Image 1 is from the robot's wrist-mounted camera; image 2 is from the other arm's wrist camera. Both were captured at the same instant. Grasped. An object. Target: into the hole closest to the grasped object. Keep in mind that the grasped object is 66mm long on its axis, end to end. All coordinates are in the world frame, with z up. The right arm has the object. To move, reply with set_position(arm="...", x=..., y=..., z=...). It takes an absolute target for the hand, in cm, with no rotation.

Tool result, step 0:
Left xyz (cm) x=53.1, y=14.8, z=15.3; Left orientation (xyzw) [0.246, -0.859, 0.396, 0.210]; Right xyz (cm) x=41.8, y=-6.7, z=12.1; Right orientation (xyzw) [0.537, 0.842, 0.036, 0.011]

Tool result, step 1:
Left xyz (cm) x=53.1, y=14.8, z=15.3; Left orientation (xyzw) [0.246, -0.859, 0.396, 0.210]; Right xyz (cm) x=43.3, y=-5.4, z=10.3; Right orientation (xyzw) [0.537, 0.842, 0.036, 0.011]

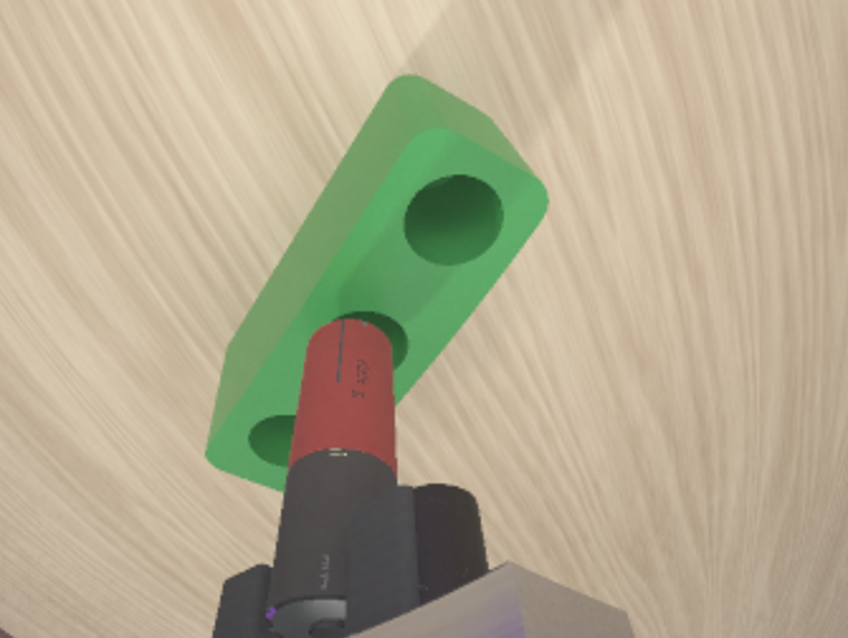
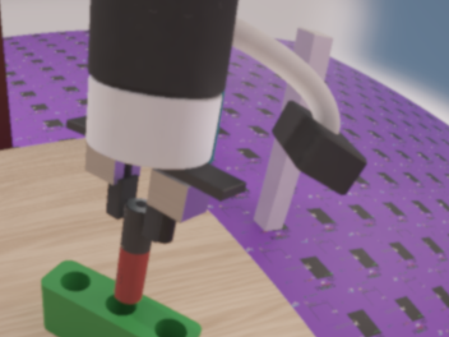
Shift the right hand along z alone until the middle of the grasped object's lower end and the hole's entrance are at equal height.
set_position(arm="right", x=43.3, y=-5.4, z=9.7)
